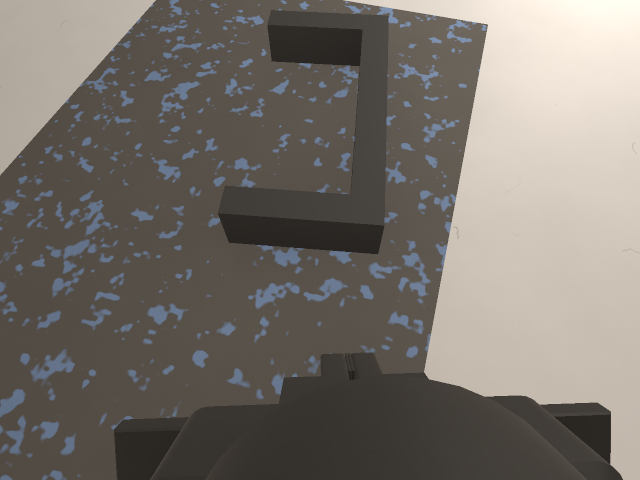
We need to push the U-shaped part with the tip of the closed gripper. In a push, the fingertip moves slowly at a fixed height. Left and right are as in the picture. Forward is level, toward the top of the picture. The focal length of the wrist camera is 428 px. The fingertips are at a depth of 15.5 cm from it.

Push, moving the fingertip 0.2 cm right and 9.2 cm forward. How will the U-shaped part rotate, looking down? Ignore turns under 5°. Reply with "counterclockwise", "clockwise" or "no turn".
no turn

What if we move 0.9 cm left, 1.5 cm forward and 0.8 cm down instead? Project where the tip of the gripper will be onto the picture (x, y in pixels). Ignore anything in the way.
[324, 346]

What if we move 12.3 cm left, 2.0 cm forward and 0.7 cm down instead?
[40, 332]

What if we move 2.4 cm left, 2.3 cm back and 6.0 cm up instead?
[251, 422]

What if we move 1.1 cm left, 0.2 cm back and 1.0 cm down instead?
[316, 390]
